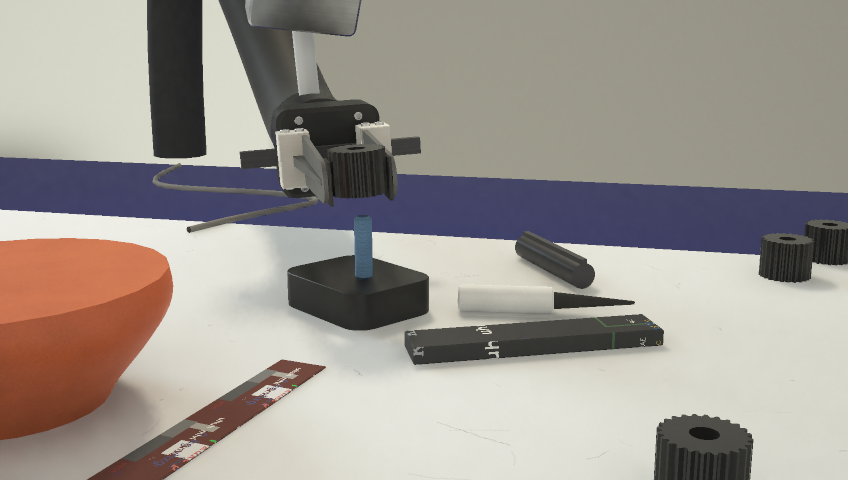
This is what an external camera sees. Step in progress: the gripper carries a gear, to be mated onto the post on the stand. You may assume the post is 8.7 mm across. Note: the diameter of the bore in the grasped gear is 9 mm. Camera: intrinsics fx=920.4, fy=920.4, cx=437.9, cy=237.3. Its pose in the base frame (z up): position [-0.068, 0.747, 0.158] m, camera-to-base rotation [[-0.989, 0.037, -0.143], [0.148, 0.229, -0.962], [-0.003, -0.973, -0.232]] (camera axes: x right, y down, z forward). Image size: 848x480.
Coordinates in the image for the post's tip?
(362, 216)
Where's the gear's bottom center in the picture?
(359, 192)
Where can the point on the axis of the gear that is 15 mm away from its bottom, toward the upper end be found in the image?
(356, 161)
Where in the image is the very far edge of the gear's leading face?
(359, 187)
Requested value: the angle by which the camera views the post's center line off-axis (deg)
78
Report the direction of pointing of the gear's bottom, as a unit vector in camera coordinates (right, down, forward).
[0.05, 0.97, 0.24]
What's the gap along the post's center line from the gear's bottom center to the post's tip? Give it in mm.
11.1 mm
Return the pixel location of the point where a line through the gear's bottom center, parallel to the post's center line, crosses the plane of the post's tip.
(359, 215)
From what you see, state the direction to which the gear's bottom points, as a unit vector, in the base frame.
[-0.05, -0.01, -1.00]
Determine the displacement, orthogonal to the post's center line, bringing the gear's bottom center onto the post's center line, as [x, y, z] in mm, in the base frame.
[-1.4, 1.9, 0.0]
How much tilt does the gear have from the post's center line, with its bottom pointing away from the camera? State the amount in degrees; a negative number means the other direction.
0
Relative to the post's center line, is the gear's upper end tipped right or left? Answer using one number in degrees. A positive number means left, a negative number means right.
+3
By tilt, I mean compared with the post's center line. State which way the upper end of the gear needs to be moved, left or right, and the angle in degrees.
Right, 3 degrees
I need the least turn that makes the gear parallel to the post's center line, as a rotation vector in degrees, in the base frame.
[0, -3, 0]
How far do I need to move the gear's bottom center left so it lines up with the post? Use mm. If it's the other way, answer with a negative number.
-1.5
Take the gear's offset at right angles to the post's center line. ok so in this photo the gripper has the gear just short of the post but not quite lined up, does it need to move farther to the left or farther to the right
farther to the right
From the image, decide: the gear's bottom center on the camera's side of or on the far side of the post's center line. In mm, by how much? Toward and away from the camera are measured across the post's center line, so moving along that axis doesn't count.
Hard to tell from this view: somewhere between 6.0 mm to the camera's side and 4.0 mm to the far side. A closer look or another angle would help.
